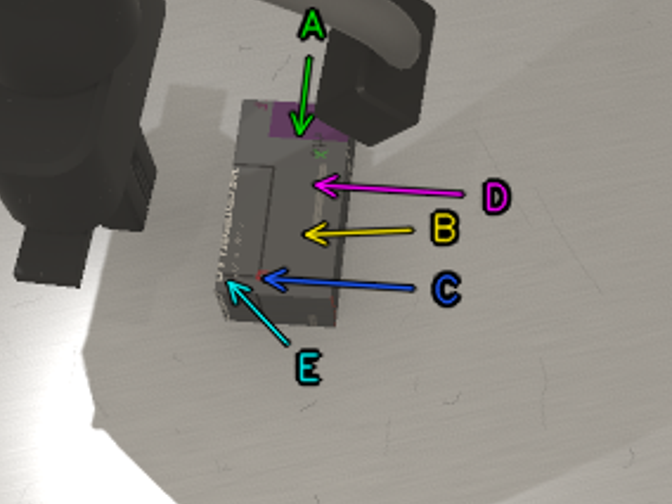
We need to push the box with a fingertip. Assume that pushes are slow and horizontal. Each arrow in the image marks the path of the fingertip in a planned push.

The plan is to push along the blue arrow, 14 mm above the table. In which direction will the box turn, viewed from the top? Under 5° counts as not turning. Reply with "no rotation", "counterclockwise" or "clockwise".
clockwise
